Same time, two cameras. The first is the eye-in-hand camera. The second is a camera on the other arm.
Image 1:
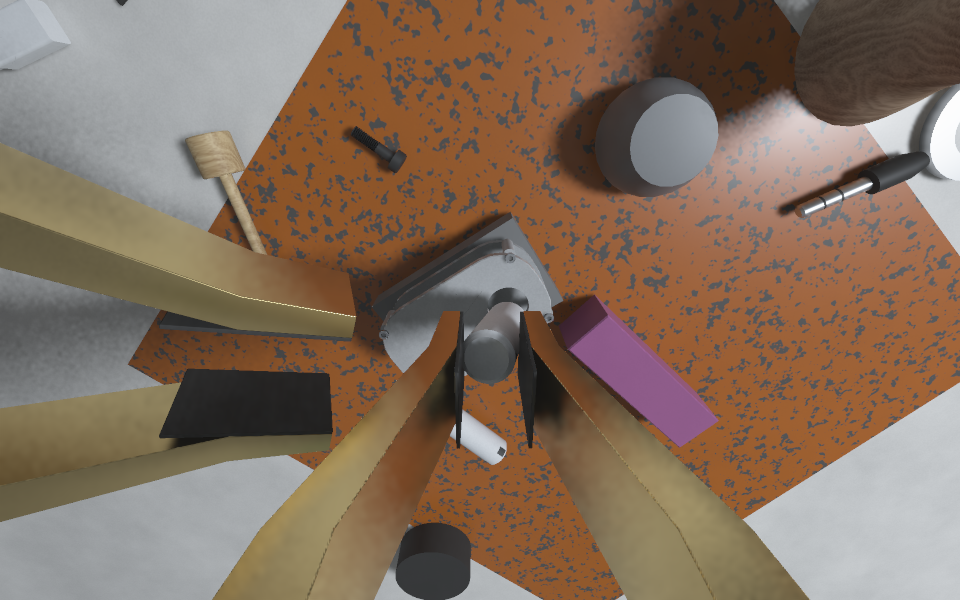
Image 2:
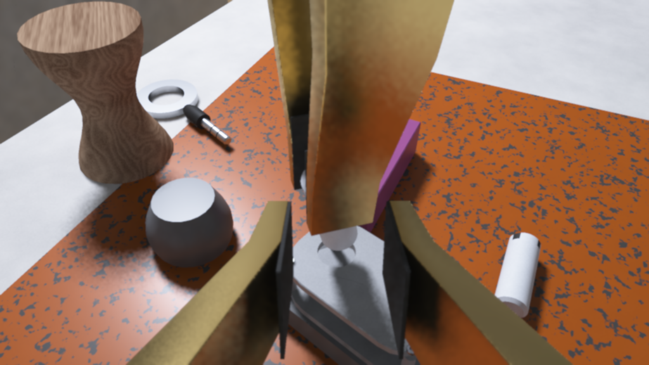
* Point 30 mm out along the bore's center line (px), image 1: (513, 342)
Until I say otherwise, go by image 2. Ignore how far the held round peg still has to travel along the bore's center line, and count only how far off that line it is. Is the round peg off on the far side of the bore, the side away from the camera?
No
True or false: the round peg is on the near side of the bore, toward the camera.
True
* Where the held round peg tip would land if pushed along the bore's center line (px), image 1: (505, 308)
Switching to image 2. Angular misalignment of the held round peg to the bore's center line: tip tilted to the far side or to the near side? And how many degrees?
Far side, 15 degrees
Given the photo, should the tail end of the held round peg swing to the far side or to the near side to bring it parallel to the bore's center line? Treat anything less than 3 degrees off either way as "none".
Far side
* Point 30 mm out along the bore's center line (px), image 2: (338, 204)
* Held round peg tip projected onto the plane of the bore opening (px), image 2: (338, 252)
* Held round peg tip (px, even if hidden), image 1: (507, 321)
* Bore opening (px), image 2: (336, 251)
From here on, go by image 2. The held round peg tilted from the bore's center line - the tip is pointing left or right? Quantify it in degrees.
Right, 8 degrees
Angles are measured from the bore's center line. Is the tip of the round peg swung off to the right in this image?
Yes.
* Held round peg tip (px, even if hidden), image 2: (339, 235)
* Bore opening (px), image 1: (508, 306)
